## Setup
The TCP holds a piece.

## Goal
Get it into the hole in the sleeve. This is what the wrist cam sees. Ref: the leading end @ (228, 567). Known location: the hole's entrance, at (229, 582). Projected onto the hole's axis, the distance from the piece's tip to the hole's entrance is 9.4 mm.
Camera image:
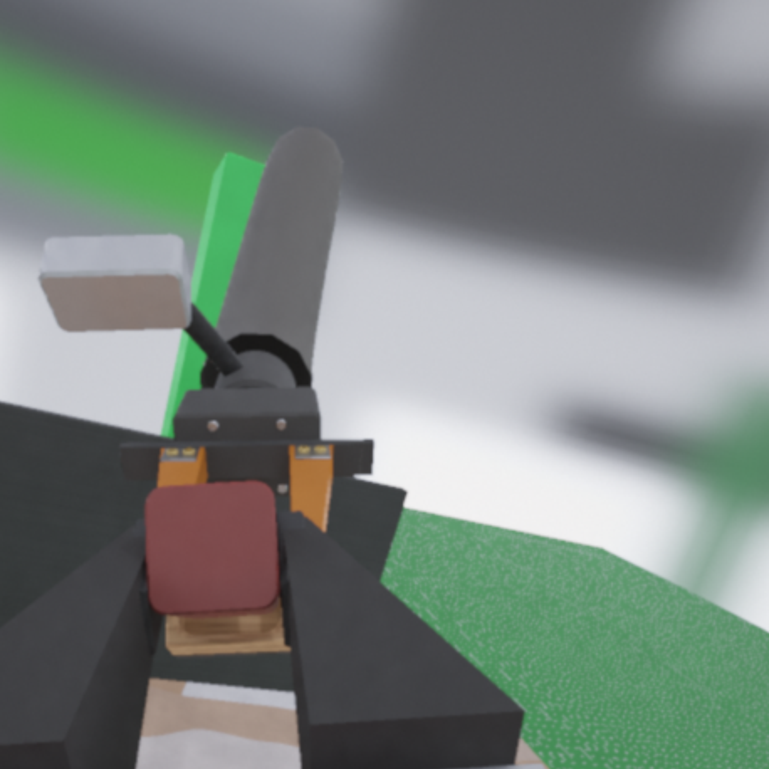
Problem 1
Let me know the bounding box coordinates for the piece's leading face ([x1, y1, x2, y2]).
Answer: [179, 518, 277, 617]
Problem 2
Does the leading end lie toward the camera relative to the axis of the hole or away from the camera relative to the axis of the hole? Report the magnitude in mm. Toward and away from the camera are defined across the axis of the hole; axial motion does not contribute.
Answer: away, 1.9 mm
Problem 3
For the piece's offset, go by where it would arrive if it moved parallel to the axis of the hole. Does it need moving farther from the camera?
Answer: No.
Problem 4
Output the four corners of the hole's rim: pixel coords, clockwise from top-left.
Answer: (179, 536), (277, 533), (281, 631), (177, 635)
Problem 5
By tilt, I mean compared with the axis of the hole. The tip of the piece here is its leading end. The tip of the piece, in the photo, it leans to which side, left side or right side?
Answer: right
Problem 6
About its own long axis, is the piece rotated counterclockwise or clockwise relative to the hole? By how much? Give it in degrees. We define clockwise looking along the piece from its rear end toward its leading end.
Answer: counterclockwise, 1 deg
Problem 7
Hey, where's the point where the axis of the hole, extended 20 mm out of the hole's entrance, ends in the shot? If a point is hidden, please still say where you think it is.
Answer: (223, 563)
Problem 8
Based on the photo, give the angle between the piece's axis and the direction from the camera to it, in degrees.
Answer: 7 deg
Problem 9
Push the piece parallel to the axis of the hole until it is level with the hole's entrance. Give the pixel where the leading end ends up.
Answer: (230, 576)
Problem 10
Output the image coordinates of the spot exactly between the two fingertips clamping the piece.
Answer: (222, 543)
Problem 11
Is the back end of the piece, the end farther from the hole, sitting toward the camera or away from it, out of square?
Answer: Toward the camera
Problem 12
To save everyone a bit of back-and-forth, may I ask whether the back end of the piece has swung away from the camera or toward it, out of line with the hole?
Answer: Toward
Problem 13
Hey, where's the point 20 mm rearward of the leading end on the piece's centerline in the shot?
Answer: (222, 560)
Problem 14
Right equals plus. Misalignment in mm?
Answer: 0.9 mm
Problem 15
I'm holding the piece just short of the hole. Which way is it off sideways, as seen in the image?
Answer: Right.
